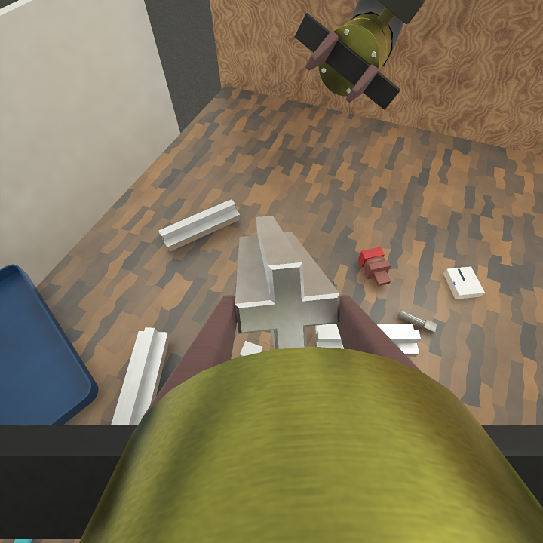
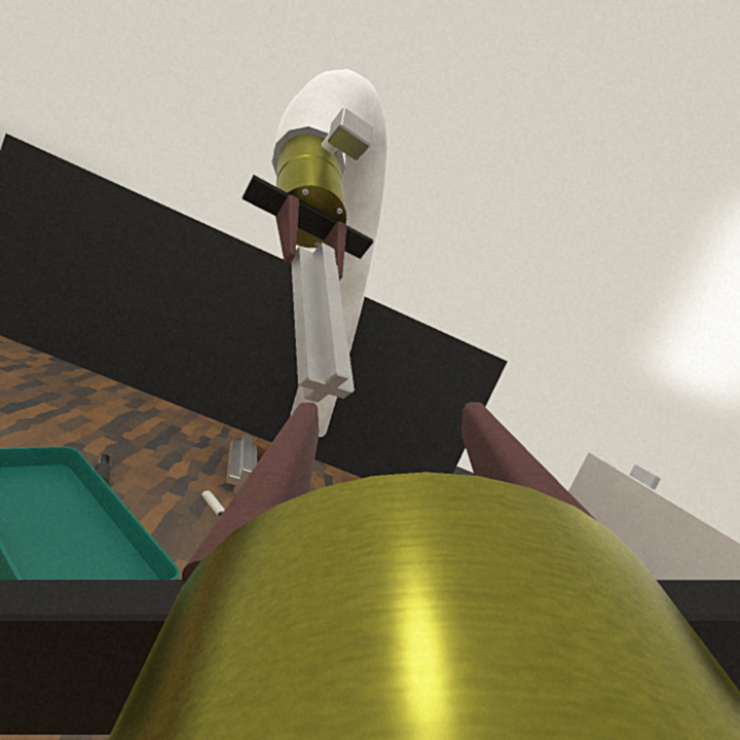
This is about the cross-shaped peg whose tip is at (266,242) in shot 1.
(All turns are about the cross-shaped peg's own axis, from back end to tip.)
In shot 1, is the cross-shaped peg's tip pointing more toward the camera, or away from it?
away

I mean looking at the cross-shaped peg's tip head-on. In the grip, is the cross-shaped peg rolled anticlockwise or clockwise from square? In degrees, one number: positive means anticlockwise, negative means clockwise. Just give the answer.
-5

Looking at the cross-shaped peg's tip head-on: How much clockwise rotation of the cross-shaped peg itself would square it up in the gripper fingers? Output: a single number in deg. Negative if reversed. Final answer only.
-5
